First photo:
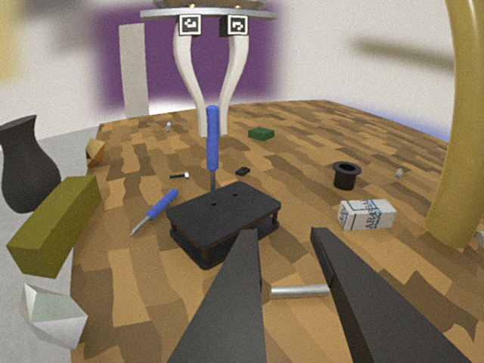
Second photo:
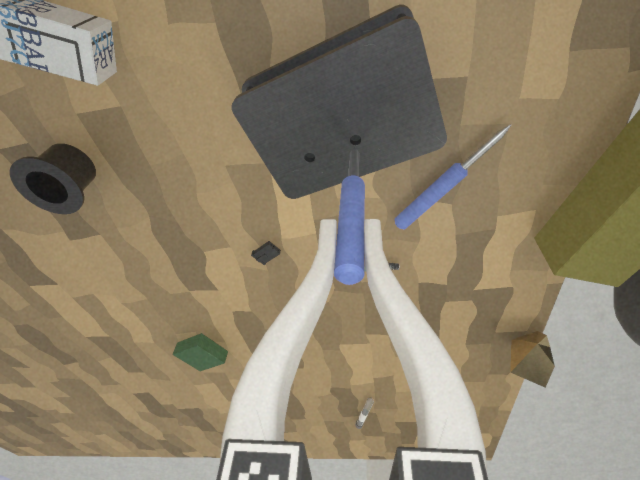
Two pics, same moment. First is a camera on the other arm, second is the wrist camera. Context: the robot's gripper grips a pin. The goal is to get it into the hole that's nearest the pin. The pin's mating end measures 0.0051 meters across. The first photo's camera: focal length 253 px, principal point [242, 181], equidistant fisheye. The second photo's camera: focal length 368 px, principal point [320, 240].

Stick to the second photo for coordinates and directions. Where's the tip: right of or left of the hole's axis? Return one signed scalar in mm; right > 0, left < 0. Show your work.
Tip at [354, 146], hole at [355, 140]
Gap along the axis ≈ 0.8 mm
Pushed straight in, it lands at [354, 146]
Its miss has a component of 0.9 px left
Scale that way ≈ 1.88 px/mm
Offset = 0.9 / 1.88 = 0.5 mm
Answer: -0.5

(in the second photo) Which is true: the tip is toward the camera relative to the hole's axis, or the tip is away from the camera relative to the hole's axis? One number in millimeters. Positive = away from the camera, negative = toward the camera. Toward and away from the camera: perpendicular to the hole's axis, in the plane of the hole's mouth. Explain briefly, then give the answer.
The second photo: tip at [354, 146], hole at [355, 140]
The first photo: tip at [213, 201], hole at [213, 204]
Let g be the gap along the axis, d the offset away from the second photo's camera, and s the offset to the right in the second photo
s ≈ -0.5 mm
In the second photo it looks 3.3 mm out along the axis: 0.46 g + 0.89 d = 3.3
In the first photo it looks 2.5 mm out along the axis: 0.84 g + 0.53 d - 0.13 s = 2.5
Solving: g = 0.8 mm, d = 3.3 mm
Answer: 3.3
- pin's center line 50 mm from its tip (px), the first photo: [212, 153]
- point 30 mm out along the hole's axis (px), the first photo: [212, 176]
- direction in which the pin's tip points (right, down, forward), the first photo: [-0.04, 0.89, 0.46]
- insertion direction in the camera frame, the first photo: [-0.01, 0.88, 0.47]
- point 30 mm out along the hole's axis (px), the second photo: [356, 171]
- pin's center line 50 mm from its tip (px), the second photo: [352, 203]
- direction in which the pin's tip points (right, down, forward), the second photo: [0.09, -0.68, 0.73]
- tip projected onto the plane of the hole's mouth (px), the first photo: [213, 202]
